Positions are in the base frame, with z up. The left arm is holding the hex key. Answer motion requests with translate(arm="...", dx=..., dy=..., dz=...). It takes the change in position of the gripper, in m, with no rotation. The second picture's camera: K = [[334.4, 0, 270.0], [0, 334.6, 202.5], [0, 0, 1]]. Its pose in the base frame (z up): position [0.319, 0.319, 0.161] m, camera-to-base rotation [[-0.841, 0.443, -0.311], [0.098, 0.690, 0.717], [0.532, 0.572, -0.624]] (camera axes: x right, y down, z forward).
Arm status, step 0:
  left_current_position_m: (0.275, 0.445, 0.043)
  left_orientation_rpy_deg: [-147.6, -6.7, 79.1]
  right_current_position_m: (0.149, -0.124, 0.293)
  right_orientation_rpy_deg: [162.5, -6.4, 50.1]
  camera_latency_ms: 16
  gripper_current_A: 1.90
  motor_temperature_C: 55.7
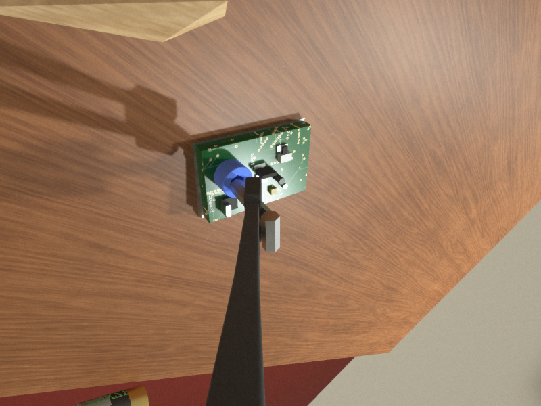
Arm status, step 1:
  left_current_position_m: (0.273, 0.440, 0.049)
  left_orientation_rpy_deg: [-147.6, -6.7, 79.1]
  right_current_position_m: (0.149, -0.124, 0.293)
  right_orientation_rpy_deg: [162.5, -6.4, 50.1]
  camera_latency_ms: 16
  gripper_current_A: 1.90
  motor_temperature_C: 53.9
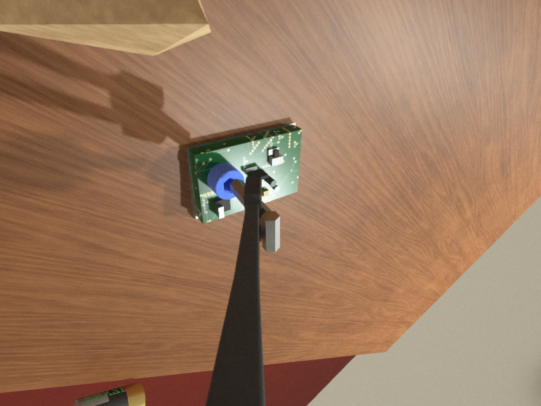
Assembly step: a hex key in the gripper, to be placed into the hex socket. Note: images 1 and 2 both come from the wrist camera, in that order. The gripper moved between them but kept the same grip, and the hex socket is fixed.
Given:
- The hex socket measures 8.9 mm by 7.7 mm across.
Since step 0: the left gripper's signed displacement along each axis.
(-0.002, -0.005, 0.006)
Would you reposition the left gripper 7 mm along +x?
translate(arm="left", dx=0.007, dy=0.000, dz=0.000)
